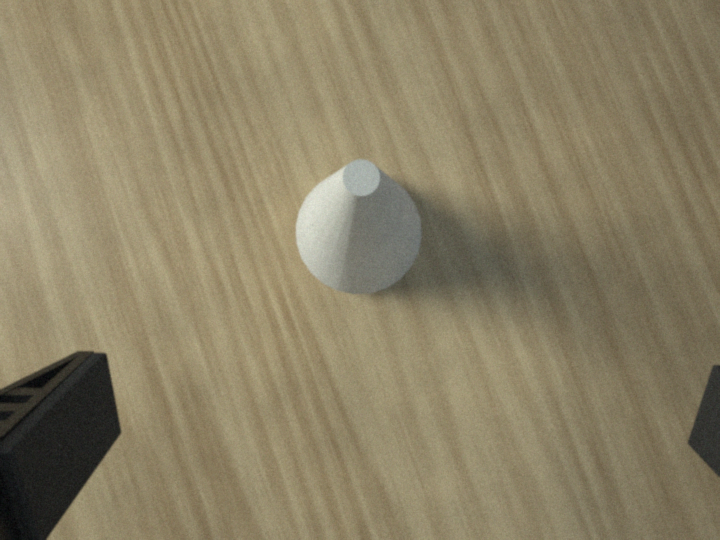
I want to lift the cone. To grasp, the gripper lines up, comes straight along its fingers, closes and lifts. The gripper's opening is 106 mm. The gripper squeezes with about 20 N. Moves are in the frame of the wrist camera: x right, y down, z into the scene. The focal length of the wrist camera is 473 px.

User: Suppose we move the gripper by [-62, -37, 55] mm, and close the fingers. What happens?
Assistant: A finger hits the cone on the way in.
